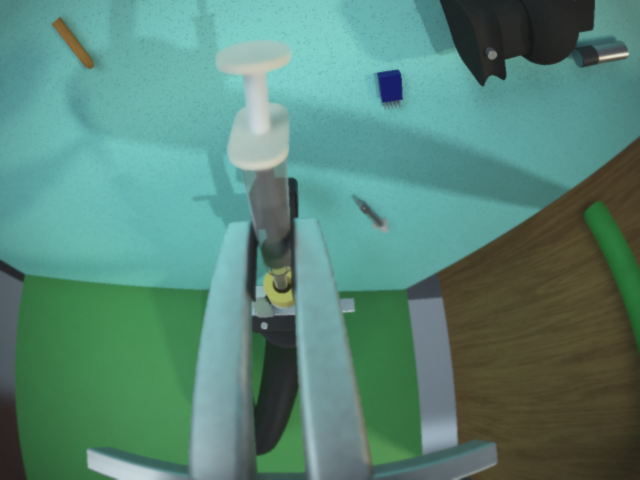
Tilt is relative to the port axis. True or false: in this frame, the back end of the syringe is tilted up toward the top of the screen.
True

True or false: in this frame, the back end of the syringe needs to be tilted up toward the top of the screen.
False

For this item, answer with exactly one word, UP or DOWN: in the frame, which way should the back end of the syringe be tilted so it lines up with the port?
DOWN

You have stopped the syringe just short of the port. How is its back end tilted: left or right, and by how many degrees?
Left, 2°

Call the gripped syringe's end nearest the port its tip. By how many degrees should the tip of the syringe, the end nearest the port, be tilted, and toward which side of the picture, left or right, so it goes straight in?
2° to the left

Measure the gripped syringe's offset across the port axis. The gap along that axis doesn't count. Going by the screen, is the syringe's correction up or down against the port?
The correction is up on the screen.
